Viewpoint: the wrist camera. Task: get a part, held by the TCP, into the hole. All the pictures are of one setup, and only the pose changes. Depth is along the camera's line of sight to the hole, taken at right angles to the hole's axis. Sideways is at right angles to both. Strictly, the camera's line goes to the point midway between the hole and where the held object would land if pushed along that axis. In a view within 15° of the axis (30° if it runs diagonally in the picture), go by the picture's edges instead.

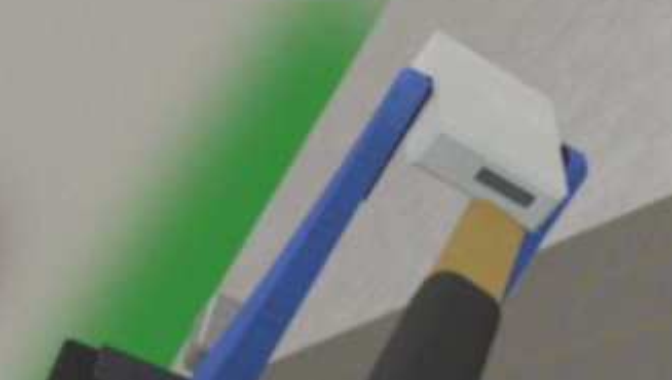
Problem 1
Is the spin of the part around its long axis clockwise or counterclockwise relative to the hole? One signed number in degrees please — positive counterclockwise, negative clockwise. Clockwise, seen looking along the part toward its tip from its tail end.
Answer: 4

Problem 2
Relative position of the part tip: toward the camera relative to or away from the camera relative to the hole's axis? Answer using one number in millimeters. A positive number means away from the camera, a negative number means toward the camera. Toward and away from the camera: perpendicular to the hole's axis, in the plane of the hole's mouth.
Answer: -2.6
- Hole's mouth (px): (505, 188)

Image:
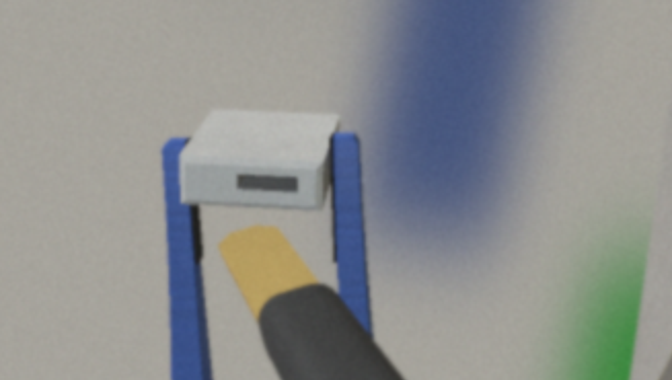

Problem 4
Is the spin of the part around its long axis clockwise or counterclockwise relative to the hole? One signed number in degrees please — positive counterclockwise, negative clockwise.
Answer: 15

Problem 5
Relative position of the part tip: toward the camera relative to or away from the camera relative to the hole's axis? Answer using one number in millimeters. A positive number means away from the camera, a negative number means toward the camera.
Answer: 1.9
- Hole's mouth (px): (267, 183)

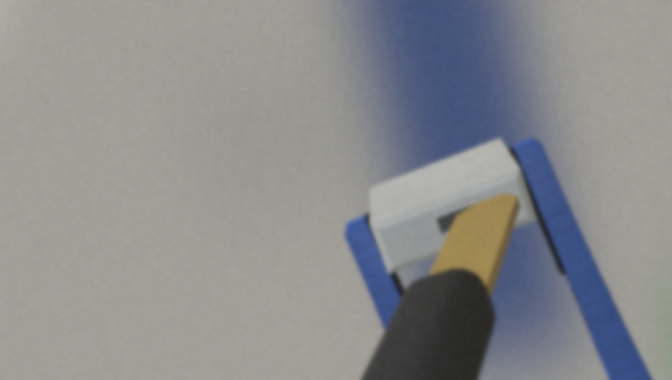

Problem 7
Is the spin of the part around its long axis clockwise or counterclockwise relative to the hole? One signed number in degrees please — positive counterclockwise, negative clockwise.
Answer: 1

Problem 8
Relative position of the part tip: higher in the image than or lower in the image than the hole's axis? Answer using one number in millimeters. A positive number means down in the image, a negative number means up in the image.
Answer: -5.2
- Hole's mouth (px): (470, 214)

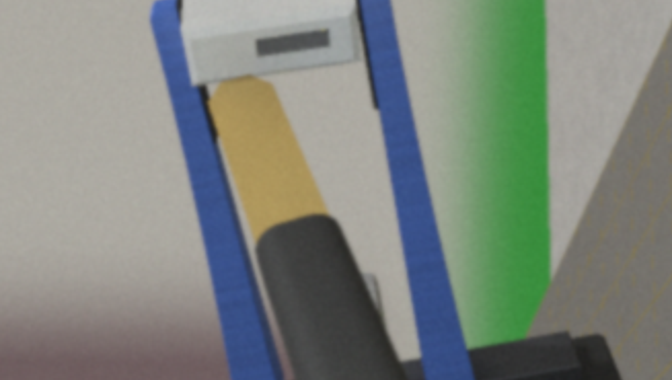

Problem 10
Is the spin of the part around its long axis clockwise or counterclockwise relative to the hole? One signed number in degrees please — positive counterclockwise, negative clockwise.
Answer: 3

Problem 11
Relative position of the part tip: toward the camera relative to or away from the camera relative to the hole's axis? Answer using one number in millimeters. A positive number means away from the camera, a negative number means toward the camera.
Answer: 7.2
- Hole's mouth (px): (293, 43)

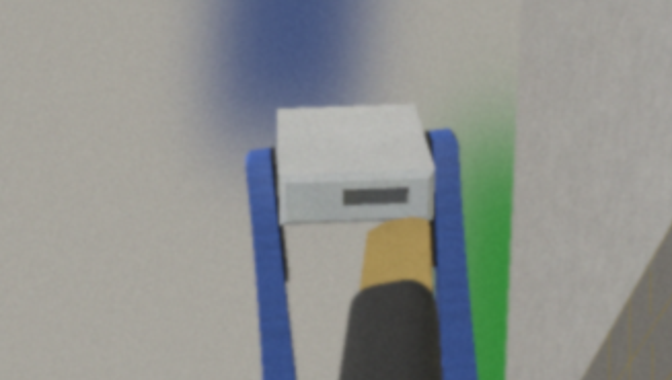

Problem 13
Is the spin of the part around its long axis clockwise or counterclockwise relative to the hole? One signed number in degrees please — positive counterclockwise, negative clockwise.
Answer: 12

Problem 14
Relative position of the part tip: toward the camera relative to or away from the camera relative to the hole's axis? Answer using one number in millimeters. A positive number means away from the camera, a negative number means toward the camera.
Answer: 3.1
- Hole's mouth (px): (375, 197)

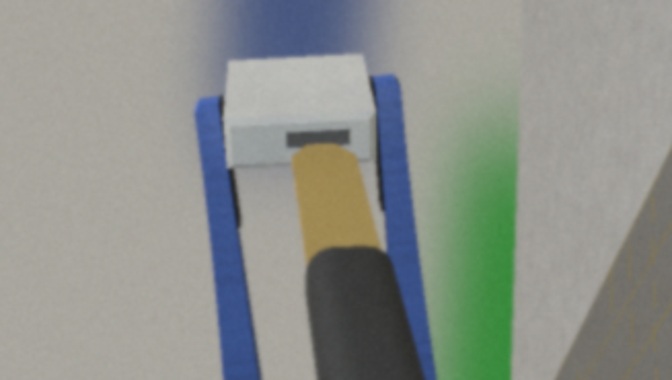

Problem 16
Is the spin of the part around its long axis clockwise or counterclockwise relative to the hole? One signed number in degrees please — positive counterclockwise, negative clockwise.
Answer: -3

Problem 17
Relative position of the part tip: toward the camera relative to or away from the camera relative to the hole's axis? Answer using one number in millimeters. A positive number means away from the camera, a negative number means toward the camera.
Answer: -6.3
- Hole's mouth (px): (318, 139)

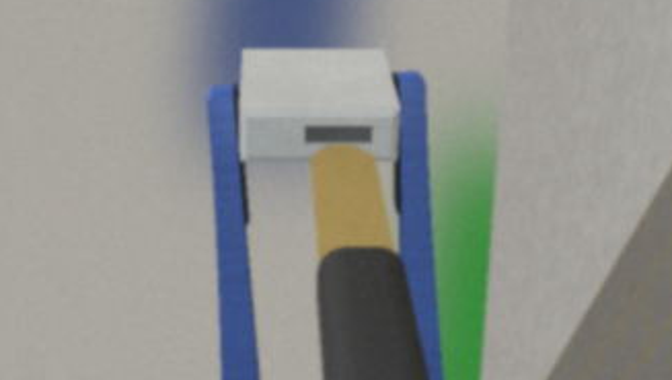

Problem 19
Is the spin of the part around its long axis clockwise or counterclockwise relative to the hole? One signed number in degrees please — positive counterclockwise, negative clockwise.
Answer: 0

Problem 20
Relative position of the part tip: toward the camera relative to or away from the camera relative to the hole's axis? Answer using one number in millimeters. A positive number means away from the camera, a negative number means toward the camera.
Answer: 0.0
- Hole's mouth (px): (338, 134)

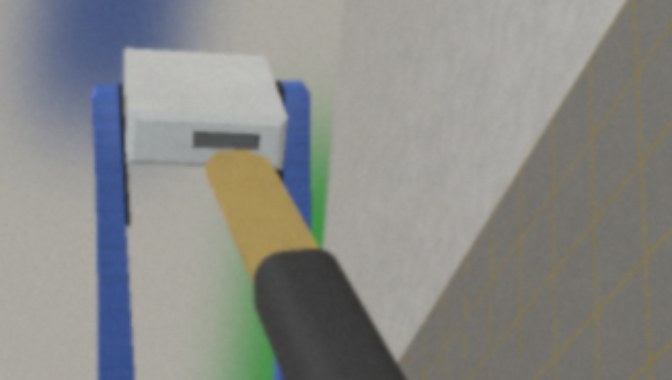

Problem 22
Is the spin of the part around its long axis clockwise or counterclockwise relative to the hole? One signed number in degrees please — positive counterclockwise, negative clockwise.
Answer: 5

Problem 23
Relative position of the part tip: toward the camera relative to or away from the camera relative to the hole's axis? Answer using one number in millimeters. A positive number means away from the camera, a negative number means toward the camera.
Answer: -1.6
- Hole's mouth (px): (226, 141)
